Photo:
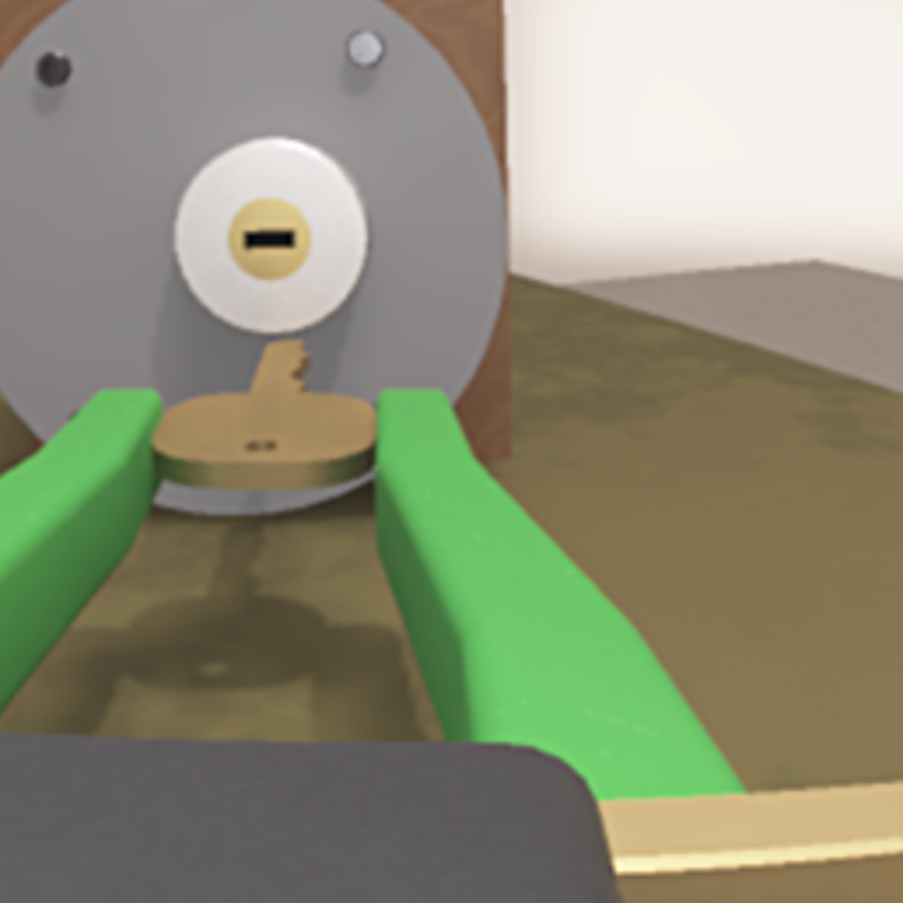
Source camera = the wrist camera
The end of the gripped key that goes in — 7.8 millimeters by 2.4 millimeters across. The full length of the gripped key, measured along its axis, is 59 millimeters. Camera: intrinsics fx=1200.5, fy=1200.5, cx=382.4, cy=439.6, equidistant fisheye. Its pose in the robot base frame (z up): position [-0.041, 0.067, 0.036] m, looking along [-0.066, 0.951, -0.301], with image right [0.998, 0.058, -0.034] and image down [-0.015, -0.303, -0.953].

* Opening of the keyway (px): (269, 239)
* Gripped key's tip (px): (292, 347)
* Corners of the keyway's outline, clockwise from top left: (243, 230), (295, 228), (295, 247), (244, 249)
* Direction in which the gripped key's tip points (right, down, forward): [0.00, -0.32, 0.95]
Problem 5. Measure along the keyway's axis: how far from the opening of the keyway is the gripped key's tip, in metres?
Unclear from nearly end-on: roughly 0.0000 to 0.0170 m. A side view would help.
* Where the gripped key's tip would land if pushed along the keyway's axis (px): (293, 345)
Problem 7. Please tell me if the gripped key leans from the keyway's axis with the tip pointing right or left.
Left
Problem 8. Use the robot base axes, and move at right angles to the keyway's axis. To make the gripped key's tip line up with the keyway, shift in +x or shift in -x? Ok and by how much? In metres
0.0031 m -x
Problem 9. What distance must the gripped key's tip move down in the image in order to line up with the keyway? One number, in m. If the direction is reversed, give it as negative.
-0.0176
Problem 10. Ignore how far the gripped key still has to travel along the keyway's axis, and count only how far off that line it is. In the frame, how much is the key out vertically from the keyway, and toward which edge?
17.6 mm, toward the bottom edge
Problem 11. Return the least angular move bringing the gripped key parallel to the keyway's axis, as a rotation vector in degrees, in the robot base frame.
[-1, 0, -3]
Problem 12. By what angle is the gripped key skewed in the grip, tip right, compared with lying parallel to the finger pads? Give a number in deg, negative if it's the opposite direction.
0
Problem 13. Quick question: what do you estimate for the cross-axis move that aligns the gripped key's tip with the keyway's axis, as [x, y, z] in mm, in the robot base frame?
[-3.1, 0.0, 17.7]
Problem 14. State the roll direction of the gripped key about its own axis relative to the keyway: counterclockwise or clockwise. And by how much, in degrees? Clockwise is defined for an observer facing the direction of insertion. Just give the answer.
2° clockwise
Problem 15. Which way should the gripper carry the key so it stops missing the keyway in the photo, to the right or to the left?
It should carry it to the left.
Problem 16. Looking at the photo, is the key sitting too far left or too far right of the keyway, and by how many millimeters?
Too far right, 3.7 mm
